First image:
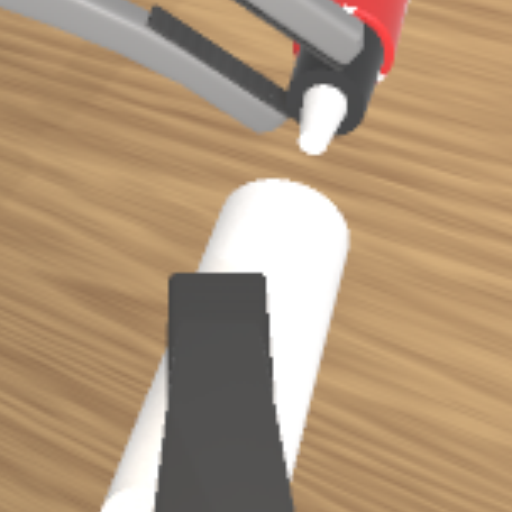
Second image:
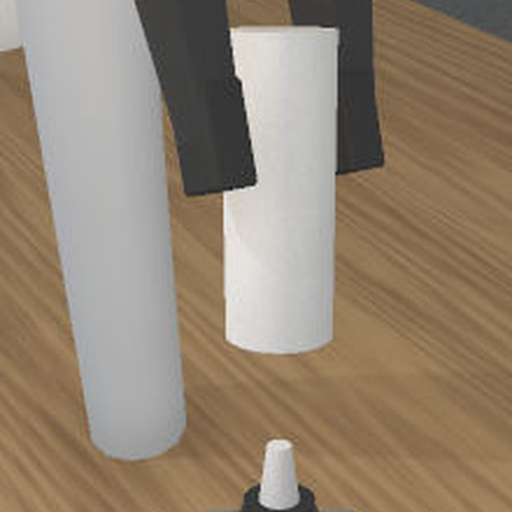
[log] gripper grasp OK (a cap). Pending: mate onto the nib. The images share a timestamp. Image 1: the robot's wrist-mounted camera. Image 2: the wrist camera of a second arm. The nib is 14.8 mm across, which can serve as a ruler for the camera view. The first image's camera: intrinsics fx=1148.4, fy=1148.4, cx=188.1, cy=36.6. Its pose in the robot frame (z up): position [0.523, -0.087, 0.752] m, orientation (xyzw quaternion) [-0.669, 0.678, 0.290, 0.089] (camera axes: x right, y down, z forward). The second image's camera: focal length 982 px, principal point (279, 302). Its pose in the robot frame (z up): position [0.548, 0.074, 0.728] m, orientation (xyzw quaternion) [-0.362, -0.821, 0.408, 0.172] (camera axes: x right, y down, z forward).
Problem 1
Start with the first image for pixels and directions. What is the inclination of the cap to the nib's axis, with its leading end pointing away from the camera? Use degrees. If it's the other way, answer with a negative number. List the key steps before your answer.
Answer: Leading end at (284, 230)
10 mm back along its center line: (268, 278)
If it were straight, that would be at (268, 278)
The difference has a component of 0.0 px towards the camera
At about 5.35 px/mm, that's 0.0 / 5.35 = 0.0 mm
Its tail end leans asin(0.0 / 10) = 0° that way
Answer: 0

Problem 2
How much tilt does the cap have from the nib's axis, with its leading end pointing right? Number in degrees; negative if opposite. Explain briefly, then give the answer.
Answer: Leading end at (284, 230)
10 mm back along its center line: (268, 278)
If it were straight, that would be at (268, 278)
The difference has a component of 0.0 px right
At about 7.5 px/mm, that's 0.0 / 7.5 = 0.0 mm
Its tail end leans asin(0.0 / 10) = 0° that way
Answer: 0

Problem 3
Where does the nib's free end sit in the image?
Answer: (312, 143)

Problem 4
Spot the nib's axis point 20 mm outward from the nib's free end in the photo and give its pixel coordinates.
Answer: (285, 225)

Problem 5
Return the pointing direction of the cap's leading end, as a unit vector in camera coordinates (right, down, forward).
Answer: [0.28, -0.51, 0.81]

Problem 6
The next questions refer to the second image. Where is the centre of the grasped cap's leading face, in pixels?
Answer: (279, 335)

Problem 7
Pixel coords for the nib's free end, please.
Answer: (279, 444)

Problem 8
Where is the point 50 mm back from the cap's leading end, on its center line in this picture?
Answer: (279, 37)

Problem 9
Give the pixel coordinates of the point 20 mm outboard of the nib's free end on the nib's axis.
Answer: (279, 341)

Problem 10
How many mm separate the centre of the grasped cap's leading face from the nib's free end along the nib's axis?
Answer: 21.0 mm

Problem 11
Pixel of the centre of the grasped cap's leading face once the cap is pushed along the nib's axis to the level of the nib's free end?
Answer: (279, 444)

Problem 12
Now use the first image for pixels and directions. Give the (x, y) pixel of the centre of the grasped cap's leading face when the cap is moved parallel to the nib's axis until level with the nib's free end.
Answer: (312, 143)
